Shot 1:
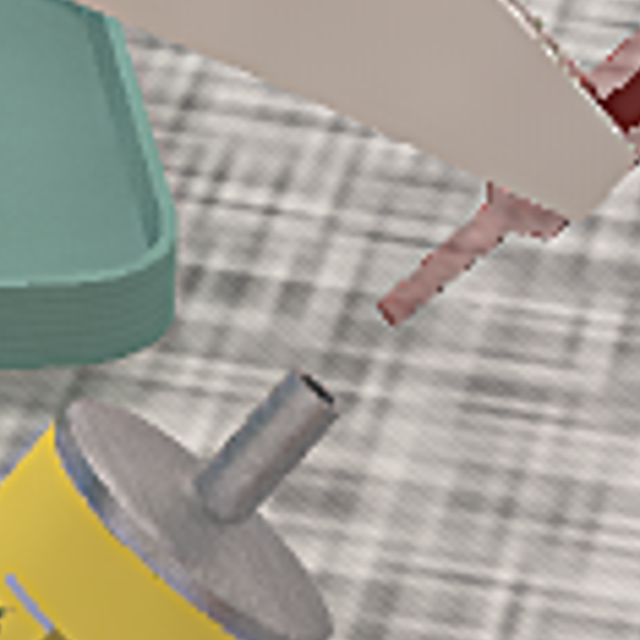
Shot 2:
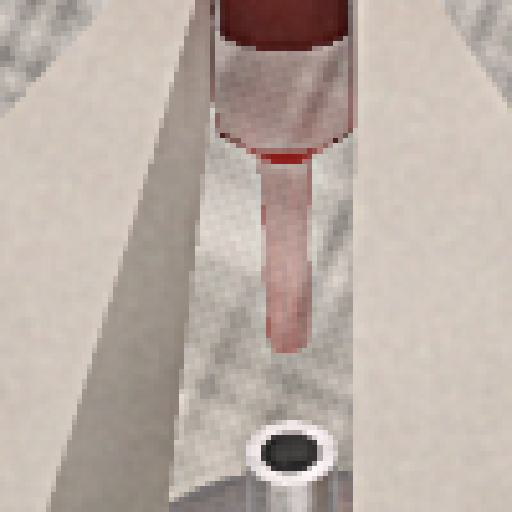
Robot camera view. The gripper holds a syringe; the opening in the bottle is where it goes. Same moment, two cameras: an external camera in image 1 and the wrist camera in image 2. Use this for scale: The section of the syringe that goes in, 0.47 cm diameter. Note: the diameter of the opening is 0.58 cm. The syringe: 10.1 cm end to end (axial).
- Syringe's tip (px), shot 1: [386, 315]
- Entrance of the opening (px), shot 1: [318, 390]
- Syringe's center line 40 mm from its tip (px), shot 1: [626, 107]
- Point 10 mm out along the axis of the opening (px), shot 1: [368, 332]
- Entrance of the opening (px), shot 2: [290, 452]
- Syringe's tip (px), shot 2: [288, 342]
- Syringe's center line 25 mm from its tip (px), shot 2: [284, 92]
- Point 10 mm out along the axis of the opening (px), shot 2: [288, 370]
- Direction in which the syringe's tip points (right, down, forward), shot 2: [0.00, 0.94, 0.33]
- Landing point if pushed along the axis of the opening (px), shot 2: [290, 450]
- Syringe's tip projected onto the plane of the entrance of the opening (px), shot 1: [319, 390]
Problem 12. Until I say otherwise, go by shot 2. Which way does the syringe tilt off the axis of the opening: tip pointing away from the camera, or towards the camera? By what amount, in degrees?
Towards, 8°
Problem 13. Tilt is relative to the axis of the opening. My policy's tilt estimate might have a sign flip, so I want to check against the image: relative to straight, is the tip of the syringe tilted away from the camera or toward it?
The tip is tilted toward the camera.
